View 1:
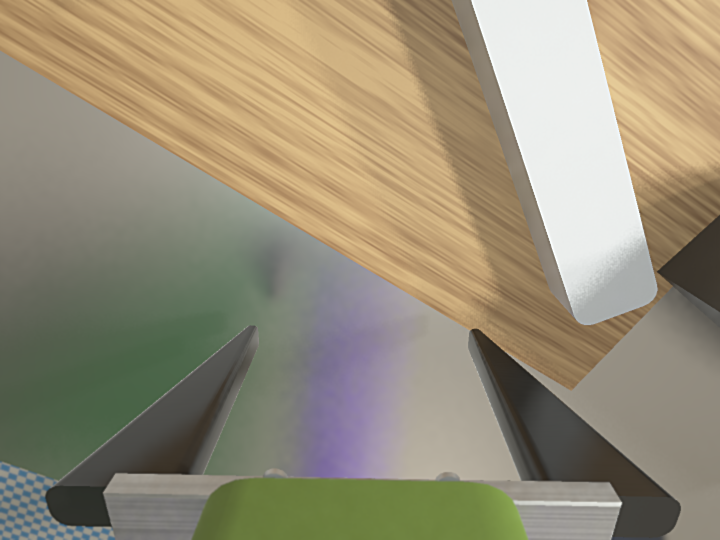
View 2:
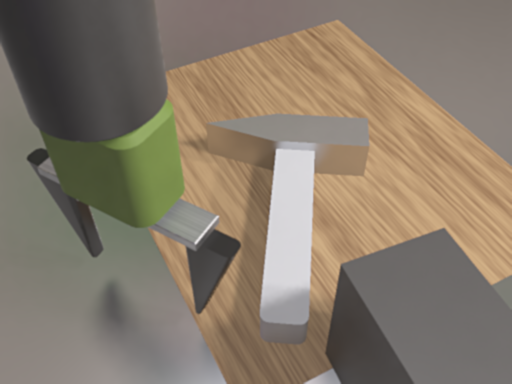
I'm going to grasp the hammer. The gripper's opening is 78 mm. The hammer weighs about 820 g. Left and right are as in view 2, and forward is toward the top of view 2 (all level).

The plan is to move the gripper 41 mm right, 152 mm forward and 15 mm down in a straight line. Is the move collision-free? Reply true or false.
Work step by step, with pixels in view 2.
Path of the gripper's tip: [147, 279] to [224, 134]
Height above the table: 19 mm to 3 mm
After 139 mm, a finger hits the hammer at [264, 137].
Answer: false
